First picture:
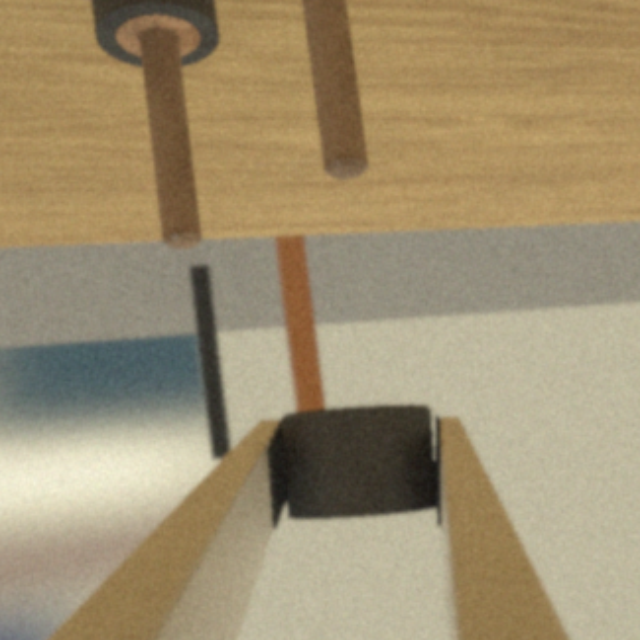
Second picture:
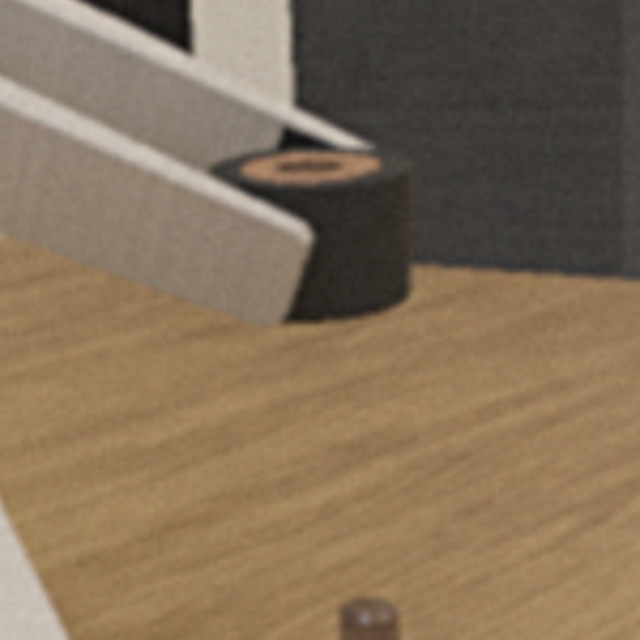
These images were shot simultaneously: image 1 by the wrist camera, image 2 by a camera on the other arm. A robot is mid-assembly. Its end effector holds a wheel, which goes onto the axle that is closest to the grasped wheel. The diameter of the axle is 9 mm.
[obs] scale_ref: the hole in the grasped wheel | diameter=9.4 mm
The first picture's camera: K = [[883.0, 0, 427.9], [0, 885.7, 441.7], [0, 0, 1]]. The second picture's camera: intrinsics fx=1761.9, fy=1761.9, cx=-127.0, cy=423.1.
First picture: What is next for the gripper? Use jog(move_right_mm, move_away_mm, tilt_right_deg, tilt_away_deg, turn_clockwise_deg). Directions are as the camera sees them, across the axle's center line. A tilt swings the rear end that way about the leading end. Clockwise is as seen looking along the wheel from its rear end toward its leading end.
jog(4.2, 5.5, 4, -4, 0)
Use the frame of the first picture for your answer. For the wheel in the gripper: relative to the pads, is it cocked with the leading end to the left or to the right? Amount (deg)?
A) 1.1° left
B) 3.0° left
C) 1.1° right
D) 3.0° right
B
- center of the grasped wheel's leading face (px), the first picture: (356, 410)
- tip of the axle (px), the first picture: (347, 172)
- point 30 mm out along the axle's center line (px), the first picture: (366, 320)
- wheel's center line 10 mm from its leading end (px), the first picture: (360, 463)
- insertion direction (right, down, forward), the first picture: [-0.14, -0.99, 0.07]
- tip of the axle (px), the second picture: (368, 605)
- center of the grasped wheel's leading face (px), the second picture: (310, 297)
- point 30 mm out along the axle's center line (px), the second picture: (362, 413)
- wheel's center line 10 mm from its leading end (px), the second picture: (309, 229)
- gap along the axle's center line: 48.0 mm
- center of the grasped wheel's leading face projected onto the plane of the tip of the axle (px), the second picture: (322, 608)
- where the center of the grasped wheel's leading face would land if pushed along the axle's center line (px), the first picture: (324, 164)
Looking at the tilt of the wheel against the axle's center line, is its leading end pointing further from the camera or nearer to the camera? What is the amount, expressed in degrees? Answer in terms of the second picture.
5.1° further
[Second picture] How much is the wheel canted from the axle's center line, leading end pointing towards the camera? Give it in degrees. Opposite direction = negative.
-5.1
